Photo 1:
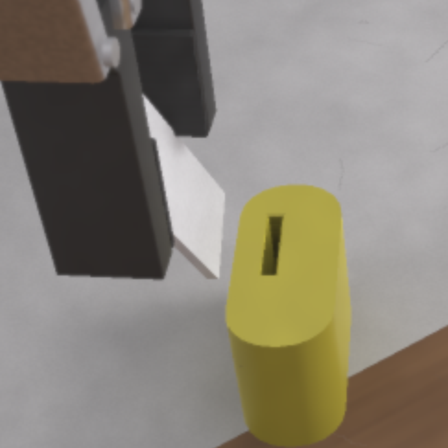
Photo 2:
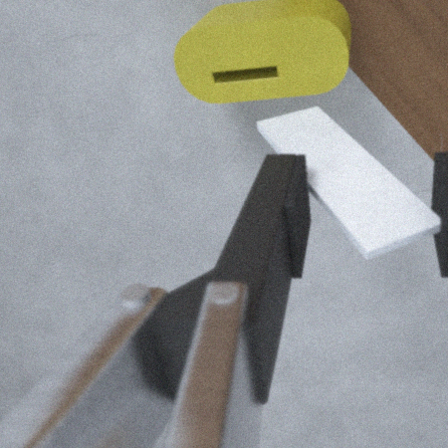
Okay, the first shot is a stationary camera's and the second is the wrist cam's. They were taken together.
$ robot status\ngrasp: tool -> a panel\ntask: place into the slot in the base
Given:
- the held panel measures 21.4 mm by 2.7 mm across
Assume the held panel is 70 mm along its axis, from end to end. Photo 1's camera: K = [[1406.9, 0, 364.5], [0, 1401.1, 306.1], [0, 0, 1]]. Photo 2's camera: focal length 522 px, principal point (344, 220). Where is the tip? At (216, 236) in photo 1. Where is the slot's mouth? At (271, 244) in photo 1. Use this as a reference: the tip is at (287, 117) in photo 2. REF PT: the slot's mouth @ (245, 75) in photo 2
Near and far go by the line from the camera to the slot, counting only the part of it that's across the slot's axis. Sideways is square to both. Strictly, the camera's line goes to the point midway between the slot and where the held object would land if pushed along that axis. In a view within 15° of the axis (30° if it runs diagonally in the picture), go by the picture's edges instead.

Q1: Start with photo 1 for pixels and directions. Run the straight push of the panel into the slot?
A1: No. Swing the panel's back end 12.8 degrees right and 27.8 degrees away from the camera, pivoting on its tip. Roll it 4.2 degrees counterclockwise, as seen from its back end. Shift the panel 12.9 mm right and 12.8 mm away from the camera. Then push it straight in.
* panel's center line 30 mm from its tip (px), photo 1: (175, 191)
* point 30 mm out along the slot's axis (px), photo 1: (258, 149)
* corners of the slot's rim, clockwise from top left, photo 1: (268, 215), (282, 214), (275, 274), (260, 274)
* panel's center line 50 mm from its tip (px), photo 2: (364, 196)
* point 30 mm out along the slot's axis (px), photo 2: (225, 108)
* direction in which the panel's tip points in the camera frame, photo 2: [-0.47, -0.55, 0.69]
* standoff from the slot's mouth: 16.2 mm
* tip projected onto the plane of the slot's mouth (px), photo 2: (293, 99)
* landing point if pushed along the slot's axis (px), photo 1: (225, 286)
